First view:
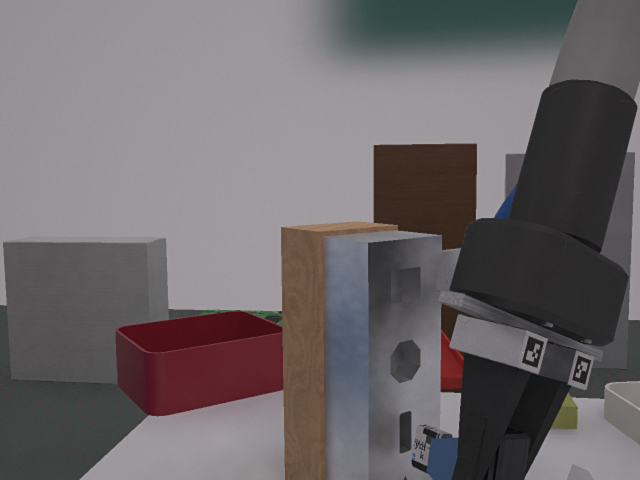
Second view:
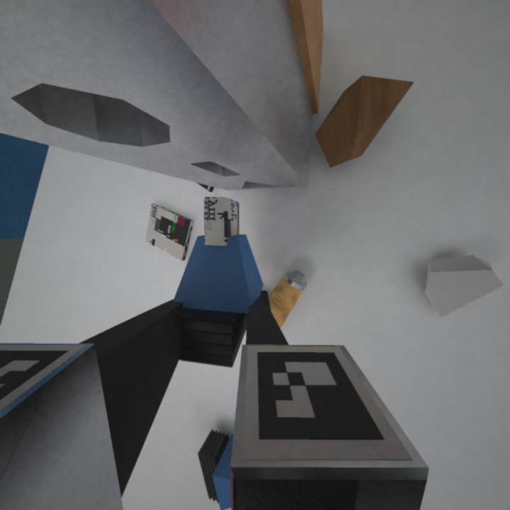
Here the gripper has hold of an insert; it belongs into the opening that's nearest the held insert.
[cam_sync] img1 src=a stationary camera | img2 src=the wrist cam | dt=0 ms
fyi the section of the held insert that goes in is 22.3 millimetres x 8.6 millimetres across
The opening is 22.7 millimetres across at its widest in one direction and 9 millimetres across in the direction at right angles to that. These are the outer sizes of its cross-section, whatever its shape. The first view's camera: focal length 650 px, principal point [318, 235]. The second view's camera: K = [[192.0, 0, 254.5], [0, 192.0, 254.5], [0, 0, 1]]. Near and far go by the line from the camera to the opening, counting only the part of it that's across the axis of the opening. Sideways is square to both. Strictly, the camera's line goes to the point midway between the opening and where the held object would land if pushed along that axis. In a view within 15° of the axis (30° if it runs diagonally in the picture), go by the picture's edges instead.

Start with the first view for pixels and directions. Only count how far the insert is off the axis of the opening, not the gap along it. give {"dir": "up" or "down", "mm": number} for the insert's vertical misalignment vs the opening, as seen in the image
{"dir": "down", "mm": 3.0}

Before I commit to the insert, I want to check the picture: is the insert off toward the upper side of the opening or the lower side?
It's off toward the lower side in the picture.

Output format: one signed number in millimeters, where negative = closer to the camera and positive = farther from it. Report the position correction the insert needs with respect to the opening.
-1.7

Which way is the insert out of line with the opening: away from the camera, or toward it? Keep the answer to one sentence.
It is out of line away from the camera.

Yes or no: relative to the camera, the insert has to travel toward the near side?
Yes

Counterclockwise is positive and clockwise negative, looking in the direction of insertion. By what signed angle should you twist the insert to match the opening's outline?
+13°

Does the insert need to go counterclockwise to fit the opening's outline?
Yes

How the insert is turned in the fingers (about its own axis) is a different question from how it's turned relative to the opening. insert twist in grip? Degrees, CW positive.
-9°

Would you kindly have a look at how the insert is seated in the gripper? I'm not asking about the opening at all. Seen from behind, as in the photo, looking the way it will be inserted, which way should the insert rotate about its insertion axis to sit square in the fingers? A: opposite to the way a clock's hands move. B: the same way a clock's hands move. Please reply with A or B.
B
